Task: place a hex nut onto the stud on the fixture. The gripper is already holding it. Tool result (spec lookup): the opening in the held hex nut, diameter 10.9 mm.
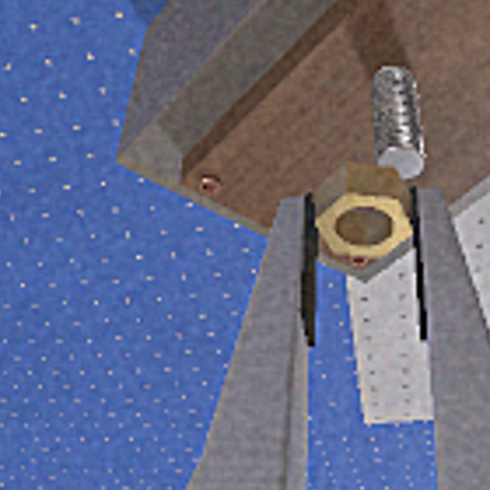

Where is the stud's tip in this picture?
(400, 164)
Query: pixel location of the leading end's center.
(363, 193)
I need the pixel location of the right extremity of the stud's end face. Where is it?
(424, 162)
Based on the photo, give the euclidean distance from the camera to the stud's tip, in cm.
17.4 cm
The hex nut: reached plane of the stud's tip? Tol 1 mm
No
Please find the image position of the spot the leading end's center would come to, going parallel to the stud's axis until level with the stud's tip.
(362, 160)
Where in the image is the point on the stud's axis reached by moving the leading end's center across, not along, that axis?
(403, 197)
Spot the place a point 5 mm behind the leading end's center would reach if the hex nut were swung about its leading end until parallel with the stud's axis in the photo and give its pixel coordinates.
(364, 214)
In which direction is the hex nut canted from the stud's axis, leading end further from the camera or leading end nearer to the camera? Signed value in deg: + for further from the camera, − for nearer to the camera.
3
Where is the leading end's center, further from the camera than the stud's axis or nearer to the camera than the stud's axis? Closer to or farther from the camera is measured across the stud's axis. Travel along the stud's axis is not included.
Nearer
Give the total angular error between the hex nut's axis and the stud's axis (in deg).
3°
